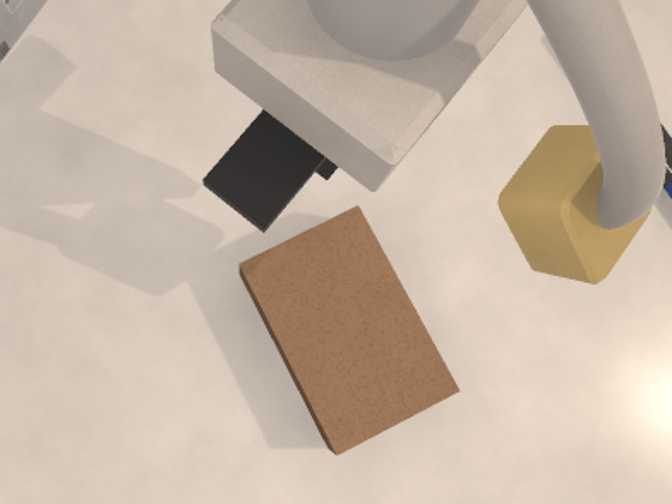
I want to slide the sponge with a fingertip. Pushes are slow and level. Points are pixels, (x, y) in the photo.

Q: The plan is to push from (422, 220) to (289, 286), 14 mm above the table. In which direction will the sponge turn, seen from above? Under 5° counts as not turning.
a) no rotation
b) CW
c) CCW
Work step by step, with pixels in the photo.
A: In the photo, it goes mostly left.
The center of mass is at (342, 329).
The push's line passes above the center of mass.
Pushing left, above the center of mass, turns it counterclockwise.
Answer: c
